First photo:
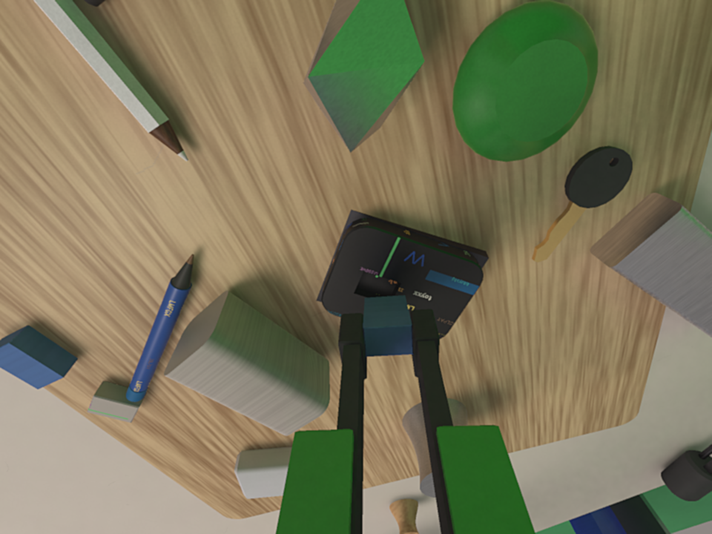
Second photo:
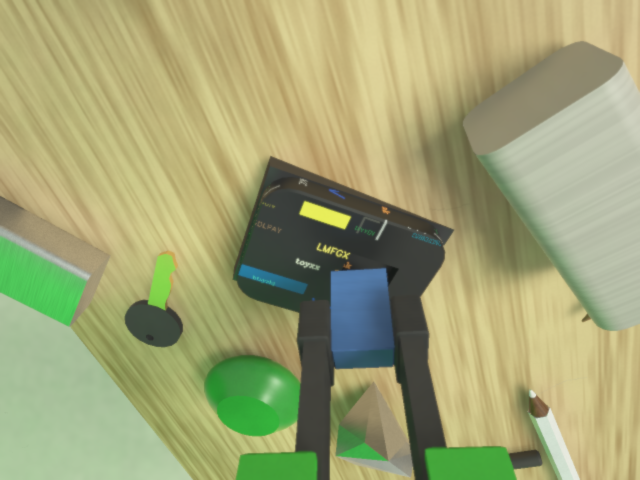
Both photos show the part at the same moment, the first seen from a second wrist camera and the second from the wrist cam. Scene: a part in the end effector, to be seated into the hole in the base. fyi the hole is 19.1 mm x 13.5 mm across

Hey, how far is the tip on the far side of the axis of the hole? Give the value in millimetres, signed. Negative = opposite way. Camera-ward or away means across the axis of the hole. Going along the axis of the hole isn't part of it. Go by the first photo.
5.3
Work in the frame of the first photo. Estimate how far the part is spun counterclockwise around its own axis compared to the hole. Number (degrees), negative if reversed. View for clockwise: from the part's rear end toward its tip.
25.9
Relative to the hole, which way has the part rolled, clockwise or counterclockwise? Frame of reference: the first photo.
Counterclockwise
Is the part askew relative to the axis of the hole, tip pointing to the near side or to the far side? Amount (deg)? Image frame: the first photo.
14.0° to the far side
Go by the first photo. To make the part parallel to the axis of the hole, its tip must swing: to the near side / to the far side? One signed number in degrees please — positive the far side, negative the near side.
-14.0
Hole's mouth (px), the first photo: (377, 288)
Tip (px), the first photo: (385, 309)
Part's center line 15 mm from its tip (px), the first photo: (386, 324)
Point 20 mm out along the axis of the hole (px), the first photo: (378, 315)
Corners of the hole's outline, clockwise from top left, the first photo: (363, 271), (401, 283), (390, 304), (353, 293)
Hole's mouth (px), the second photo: (367, 274)
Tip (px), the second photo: (358, 280)
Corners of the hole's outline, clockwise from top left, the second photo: (350, 252), (399, 268), (383, 294), (336, 279)
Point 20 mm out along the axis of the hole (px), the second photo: (370, 312)
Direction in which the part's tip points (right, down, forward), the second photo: [0.01, -0.75, 0.66]
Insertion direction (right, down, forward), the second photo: [0.04, -0.57, 0.82]
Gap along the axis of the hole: 9.3 mm
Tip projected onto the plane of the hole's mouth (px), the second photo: (358, 263)
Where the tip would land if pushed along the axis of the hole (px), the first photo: (384, 296)
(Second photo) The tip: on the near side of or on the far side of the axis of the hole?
Near side
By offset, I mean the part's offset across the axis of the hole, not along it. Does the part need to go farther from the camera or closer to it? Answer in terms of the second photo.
Farther from the camera, by 5.3 mm.
